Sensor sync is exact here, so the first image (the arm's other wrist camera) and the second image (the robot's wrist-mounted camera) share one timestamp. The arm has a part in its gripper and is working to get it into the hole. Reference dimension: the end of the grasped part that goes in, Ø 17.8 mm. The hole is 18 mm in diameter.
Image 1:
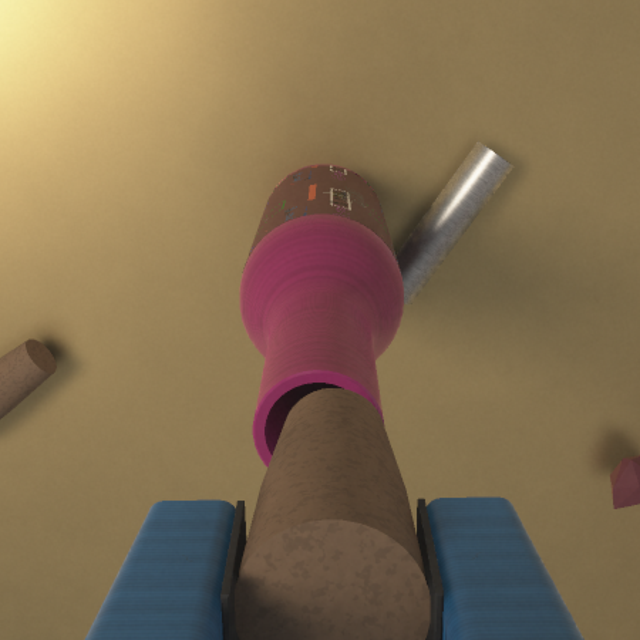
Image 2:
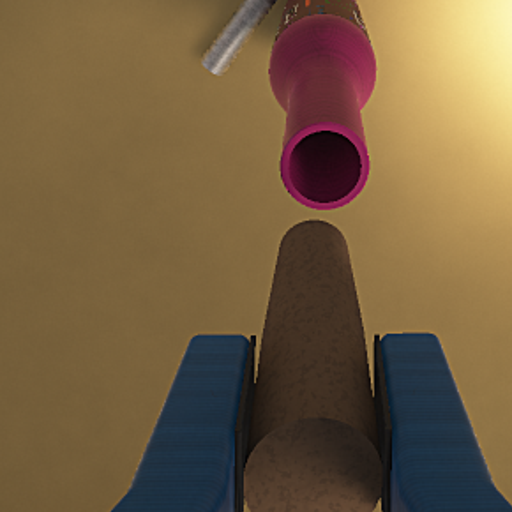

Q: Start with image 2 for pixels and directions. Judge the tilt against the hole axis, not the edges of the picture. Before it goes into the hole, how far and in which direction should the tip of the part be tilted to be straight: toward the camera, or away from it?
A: 4° away from the camera
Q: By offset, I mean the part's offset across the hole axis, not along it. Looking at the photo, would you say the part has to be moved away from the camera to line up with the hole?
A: No
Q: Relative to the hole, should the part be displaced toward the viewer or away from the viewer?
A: Toward the viewer
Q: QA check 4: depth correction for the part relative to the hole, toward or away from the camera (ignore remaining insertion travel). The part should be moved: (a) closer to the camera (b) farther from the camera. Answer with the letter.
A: a
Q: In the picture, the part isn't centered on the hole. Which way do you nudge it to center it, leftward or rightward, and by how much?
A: Rightward, 2.7 mm
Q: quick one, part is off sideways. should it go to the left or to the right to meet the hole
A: to the right
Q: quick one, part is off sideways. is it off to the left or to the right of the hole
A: to the left
